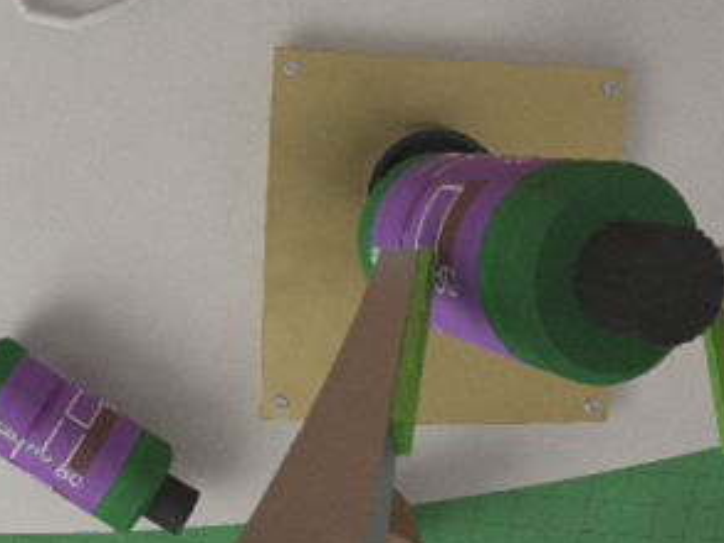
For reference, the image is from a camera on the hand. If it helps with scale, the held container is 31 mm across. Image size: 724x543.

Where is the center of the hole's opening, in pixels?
(437, 198)

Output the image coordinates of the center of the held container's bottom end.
(433, 237)

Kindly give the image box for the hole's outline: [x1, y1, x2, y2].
[375, 136, 499, 259]

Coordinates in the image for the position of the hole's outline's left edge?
(375, 198)

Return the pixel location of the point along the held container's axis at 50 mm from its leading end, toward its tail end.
(585, 269)

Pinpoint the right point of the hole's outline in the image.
(499, 197)

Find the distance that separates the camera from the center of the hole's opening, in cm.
27.5 cm

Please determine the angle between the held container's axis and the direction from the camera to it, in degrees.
25°

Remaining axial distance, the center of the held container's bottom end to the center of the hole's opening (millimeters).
Can't tell exactly when looking along the axis: probably 72 to 100 mm. A look from the side would help.

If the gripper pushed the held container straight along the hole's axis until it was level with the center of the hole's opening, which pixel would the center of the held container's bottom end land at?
(395, 183)

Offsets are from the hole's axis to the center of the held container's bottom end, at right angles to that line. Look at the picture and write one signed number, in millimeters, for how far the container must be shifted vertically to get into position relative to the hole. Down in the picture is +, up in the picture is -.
+3.9 mm

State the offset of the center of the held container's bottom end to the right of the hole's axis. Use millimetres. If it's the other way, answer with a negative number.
-10.9

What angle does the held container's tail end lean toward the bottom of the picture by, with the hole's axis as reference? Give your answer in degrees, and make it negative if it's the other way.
-4

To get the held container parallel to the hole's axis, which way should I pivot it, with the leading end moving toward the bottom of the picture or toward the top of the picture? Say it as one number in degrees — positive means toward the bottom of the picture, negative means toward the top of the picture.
-4

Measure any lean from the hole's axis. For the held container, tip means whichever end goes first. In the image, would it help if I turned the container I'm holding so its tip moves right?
Yes
